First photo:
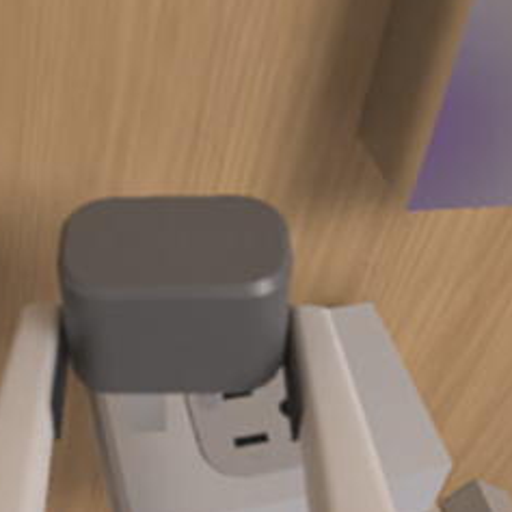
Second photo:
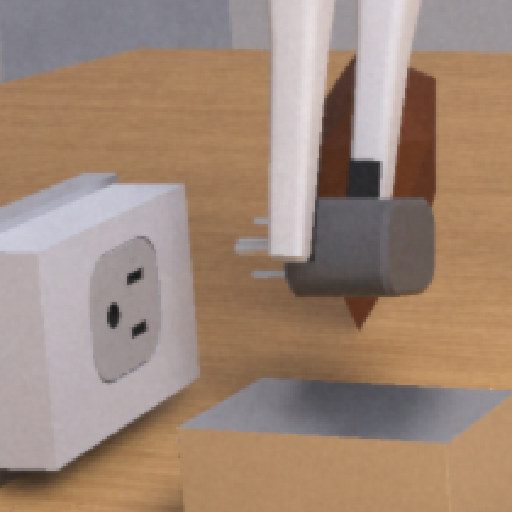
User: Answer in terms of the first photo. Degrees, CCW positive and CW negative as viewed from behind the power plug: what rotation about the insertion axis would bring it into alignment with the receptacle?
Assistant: 13°
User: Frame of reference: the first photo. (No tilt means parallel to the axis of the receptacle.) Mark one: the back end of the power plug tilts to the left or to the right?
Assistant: left
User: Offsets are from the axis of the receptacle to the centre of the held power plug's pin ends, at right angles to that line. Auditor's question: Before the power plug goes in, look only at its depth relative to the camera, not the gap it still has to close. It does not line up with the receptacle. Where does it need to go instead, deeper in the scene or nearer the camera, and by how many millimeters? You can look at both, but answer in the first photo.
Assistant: Deeper in the scene, 16.2 mm
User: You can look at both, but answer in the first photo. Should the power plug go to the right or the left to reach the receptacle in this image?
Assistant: The right
